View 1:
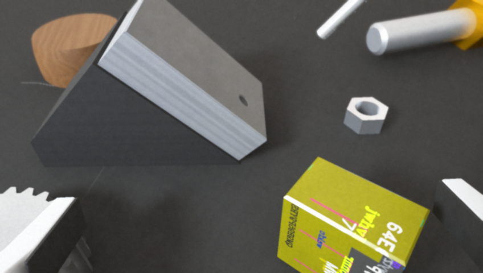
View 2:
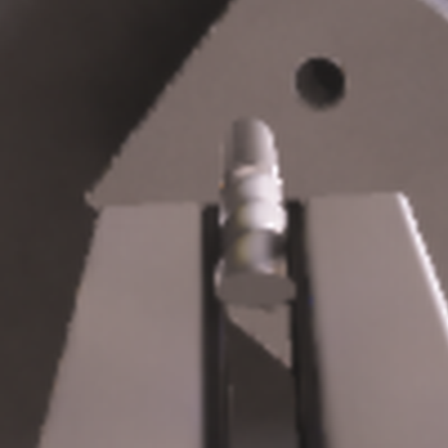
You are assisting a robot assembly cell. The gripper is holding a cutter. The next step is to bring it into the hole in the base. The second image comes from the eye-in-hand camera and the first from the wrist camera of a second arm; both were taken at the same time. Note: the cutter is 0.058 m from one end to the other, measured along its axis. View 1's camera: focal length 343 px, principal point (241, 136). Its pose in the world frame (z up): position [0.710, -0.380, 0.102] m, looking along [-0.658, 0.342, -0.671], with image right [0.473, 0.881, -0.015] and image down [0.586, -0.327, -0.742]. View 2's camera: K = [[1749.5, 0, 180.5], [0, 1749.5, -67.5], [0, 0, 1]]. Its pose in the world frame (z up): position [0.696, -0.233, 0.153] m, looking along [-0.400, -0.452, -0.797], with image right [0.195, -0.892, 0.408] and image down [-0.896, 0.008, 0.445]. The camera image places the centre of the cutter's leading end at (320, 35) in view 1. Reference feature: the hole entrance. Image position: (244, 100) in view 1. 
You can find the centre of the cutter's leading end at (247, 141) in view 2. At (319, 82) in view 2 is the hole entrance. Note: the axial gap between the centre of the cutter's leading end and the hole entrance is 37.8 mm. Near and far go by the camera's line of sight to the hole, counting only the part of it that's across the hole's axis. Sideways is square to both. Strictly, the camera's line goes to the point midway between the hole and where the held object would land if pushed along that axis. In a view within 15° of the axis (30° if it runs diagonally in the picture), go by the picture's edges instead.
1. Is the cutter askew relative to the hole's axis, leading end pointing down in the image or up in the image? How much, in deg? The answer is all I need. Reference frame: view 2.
Down, 1°

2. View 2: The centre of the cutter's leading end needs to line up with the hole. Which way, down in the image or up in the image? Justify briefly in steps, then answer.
Leading end at (247, 141), hole at (319, 82)
Gap along the axis ≈ 37.8 mm
Pushed straight in, it lands at (310, 92)
Its miss has a component of 10.9 px down in the image
Scale that way ≈ 9.63 px/mm
Offset = 10.9 / 9.63 = 1.1 mm
=> Up

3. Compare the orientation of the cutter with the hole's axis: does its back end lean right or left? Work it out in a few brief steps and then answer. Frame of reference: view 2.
Leading end at (247, 141)
50 mm back along its center line: (253, 257)
If it were straight, that would be at (89, 263)
The difference has a component of 161.2 px right
At about 17.98 px/mm, that's 161.2 / 17.98 = 9.0 mm
Its back end leans asin(9.0 / 50) = 10° that way, so its leading end points left
=> Right
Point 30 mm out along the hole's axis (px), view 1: (303, 51)
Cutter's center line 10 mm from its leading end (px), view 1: (342, 14)
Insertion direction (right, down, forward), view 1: [-0.70, 0.53, 0.47]
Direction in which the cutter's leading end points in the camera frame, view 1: [-0.60, 0.51, 0.62]
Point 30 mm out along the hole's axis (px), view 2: (273, 116)
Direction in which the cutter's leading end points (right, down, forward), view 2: [0.03, -0.01, 1.00]
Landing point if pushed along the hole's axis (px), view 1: (244, 98)

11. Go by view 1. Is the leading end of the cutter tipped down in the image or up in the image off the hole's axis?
Down
